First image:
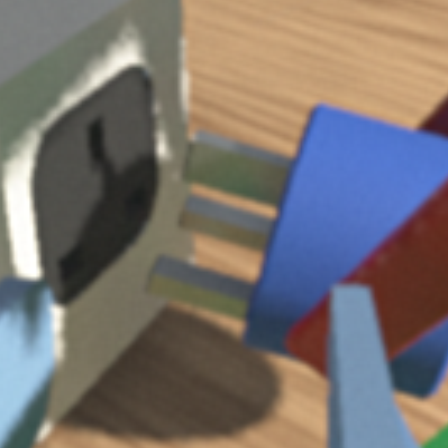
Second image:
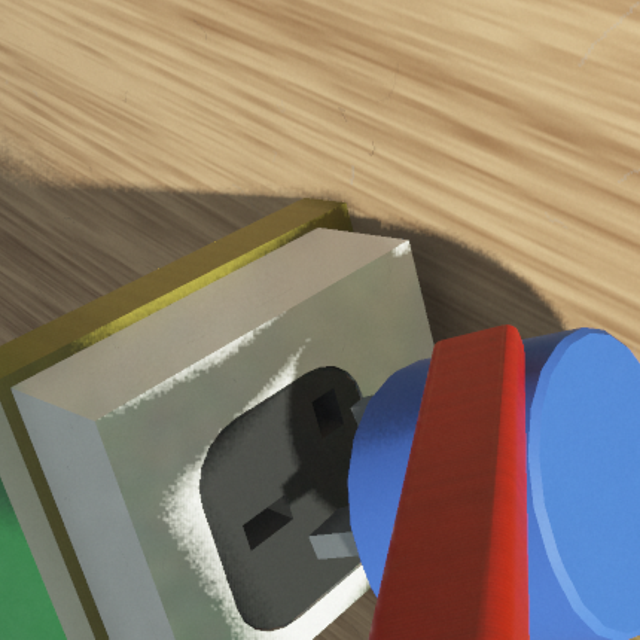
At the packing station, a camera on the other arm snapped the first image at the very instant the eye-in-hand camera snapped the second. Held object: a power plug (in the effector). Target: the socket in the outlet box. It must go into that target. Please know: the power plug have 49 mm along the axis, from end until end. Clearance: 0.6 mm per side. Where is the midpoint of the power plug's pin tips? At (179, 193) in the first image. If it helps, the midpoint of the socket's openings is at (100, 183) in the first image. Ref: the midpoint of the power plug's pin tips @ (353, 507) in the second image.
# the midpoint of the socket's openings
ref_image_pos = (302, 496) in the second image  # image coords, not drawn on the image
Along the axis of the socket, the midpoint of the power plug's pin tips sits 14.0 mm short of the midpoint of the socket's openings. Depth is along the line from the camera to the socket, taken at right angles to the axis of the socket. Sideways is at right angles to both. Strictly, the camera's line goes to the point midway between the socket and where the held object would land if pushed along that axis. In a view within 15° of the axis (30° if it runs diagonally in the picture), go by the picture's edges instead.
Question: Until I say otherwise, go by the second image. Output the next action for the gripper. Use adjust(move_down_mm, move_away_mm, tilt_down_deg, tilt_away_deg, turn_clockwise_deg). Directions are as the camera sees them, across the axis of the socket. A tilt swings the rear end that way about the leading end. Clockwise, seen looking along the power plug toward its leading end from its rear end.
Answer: adjust(1.3, 1.7, 19, 1, -4)
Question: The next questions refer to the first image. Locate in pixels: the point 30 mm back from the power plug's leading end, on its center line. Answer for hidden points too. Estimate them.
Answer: (352, 244)
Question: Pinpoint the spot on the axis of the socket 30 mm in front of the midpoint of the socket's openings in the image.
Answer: (261, 218)
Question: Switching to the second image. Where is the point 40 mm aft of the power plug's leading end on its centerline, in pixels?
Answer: (562, 483)
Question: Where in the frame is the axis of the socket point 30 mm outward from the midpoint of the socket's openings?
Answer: (427, 545)
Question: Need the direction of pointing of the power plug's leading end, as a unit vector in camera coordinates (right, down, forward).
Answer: [-0.83, 0.23, 0.50]
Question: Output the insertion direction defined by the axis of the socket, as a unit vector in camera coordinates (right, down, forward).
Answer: [-0.77, -0.07, 0.63]
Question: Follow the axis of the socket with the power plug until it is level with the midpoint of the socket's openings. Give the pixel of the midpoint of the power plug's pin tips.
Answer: (299, 486)
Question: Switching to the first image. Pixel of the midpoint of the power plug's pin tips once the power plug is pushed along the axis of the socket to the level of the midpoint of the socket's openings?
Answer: (106, 177)
